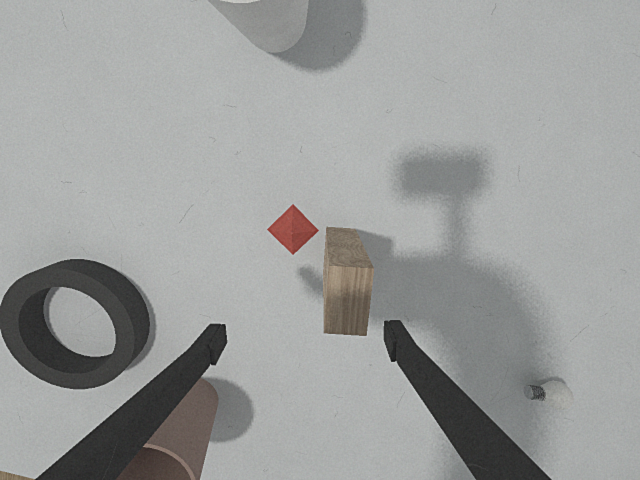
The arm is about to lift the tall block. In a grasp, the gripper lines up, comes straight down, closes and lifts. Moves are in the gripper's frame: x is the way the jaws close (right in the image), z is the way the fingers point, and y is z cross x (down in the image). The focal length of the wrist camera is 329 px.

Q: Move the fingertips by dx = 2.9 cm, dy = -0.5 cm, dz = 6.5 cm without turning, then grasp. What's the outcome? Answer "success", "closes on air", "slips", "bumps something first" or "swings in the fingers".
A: success

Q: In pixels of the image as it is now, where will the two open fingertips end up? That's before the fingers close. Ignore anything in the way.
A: (298, 275) and (410, 272)

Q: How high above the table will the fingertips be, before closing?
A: 5.3 cm

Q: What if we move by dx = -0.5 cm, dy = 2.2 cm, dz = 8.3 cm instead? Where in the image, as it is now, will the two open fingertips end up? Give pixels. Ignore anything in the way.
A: (254, 302) and (355, 300)
